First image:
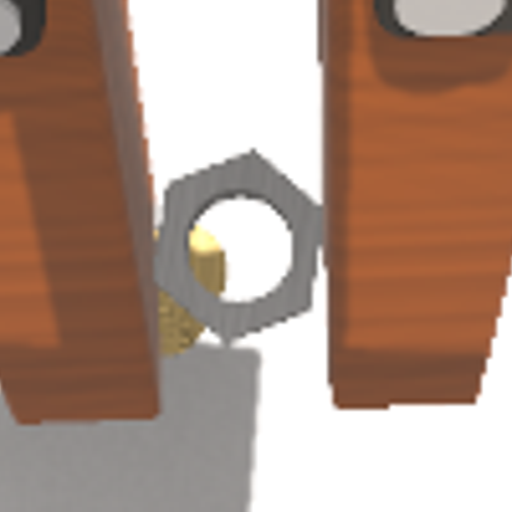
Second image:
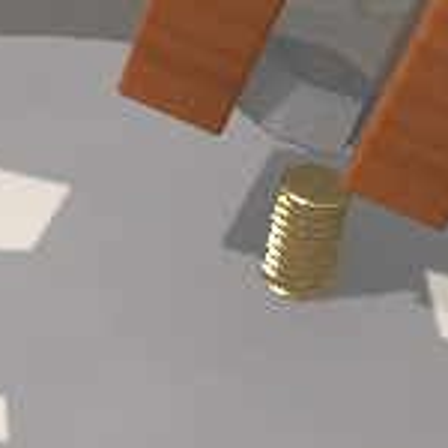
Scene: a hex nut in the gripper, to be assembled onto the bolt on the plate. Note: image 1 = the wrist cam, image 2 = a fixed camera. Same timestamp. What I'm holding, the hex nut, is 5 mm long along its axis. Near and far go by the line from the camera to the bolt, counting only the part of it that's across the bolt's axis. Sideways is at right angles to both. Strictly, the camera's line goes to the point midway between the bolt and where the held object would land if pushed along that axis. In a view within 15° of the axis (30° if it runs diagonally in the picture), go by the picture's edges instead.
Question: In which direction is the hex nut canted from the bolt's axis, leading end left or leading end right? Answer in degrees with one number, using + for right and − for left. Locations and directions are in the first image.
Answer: 4
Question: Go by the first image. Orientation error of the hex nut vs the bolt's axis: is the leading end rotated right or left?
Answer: right
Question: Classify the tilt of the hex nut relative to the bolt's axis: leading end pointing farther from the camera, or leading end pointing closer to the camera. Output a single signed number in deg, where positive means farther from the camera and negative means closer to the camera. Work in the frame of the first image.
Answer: 18
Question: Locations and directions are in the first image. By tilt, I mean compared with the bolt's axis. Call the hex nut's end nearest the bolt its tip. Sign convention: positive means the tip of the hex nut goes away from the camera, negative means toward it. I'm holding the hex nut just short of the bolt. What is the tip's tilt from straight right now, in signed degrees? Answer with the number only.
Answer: 18
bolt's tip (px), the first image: [183, 266]
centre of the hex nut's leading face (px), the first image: [240, 252]
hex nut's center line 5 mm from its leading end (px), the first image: [239, 245]
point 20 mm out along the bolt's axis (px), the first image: [238, 141]
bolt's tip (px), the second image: [316, 184]
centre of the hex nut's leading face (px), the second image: [293, 123]
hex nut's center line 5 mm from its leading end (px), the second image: [318, 67]
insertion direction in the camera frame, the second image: [-0.10, 0.71, 0.70]
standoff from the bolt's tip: 4.5 mm
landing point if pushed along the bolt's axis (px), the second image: [283, 171]
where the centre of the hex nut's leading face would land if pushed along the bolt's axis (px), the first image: [228, 277]
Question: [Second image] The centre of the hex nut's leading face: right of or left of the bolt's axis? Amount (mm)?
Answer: left, 2.8 mm
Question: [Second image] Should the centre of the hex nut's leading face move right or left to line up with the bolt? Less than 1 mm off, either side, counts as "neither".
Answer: right
